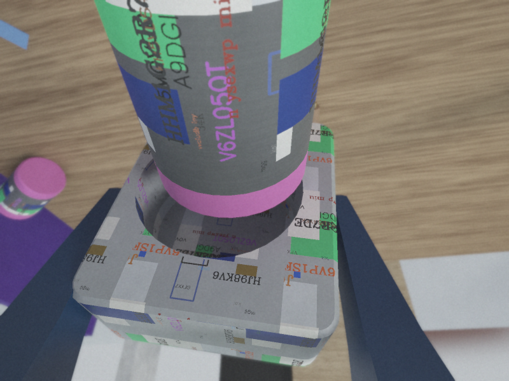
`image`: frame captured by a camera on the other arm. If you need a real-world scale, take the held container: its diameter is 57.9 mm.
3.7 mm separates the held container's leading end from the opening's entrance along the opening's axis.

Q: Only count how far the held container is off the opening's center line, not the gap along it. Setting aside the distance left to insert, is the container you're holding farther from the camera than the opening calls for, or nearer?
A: Farther
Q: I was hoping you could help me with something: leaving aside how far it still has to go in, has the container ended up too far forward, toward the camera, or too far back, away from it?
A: back
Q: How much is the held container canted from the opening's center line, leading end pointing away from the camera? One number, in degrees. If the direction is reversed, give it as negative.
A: 0
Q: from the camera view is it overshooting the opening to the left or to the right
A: to the right
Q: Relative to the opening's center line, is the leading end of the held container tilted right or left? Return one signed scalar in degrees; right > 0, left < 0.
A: 2
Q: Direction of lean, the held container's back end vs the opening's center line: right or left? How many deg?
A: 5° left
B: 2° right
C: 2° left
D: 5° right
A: C
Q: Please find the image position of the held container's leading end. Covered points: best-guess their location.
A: (233, 162)
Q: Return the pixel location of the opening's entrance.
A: (220, 183)
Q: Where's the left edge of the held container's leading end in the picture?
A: (166, 168)
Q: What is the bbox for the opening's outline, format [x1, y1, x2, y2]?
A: [135, 130, 302, 257]
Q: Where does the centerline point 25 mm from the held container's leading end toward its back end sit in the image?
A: (228, 110)
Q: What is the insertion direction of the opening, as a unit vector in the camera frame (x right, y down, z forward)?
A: [-0.01, 0.64, 0.77]
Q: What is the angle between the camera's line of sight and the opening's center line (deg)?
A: 41
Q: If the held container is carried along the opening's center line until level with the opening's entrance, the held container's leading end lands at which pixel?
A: (233, 168)
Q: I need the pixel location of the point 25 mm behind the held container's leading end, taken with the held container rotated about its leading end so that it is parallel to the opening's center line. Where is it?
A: (230, 110)
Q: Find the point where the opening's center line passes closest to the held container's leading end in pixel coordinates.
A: (219, 176)
